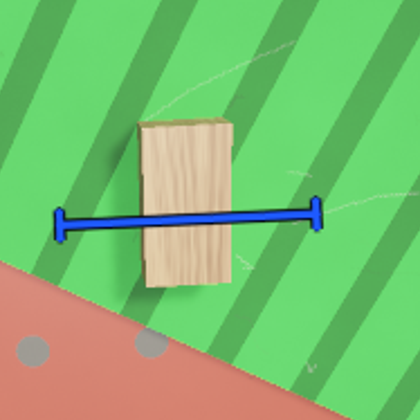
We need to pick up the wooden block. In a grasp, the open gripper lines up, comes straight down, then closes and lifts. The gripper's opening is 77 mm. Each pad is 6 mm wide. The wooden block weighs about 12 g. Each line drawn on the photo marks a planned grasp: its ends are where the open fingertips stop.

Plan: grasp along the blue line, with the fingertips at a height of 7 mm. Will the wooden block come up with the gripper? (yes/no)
yes
